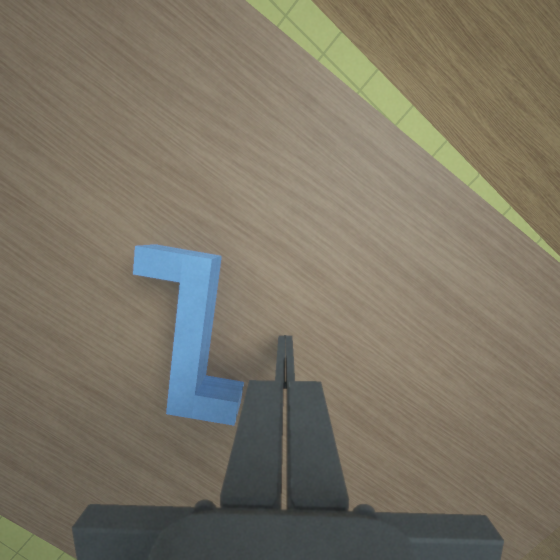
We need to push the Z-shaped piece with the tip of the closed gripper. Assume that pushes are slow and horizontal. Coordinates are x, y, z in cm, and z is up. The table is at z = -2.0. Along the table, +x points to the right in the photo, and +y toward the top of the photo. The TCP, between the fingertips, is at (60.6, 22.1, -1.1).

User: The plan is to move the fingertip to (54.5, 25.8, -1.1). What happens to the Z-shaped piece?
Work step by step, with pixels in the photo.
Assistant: The push goes from (285, 348) to (189, 292).
In the photo, it goes mostly left.
The center of mass is at (194, 333).
The push's line passes above the center of mass.
Pushing left, above the center of mass, turns it counterclockwise.
Answer: It slides, and turns counterclockwise by about 15° (seen from above).
